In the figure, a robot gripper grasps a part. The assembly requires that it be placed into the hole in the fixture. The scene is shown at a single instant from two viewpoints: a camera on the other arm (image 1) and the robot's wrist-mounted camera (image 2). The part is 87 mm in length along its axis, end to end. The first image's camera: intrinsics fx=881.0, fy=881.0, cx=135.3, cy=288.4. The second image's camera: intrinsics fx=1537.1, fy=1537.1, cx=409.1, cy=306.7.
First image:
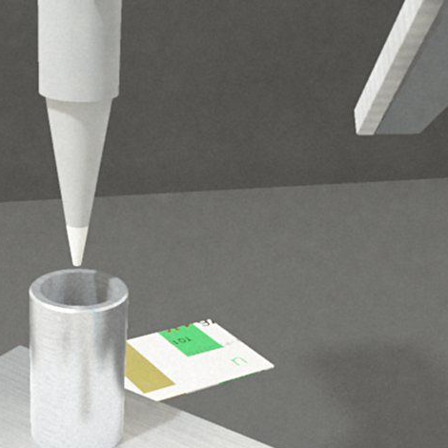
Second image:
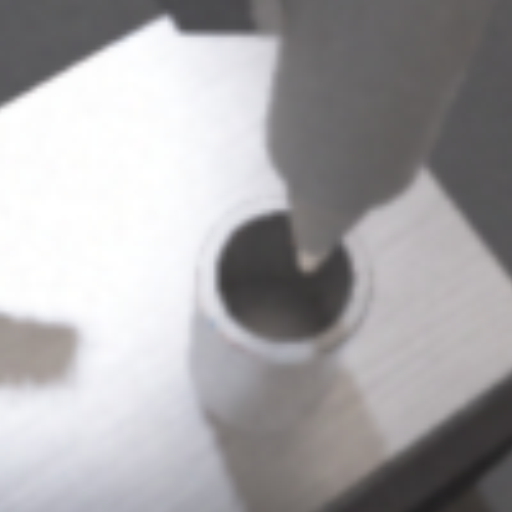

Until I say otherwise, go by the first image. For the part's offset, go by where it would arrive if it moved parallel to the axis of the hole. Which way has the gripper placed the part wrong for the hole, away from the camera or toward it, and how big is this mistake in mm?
Away from the camera, 2 mm.
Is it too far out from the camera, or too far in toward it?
Too far out from the camera, 2 mm.
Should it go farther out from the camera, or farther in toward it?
Farther in toward the camera, 2 mm.
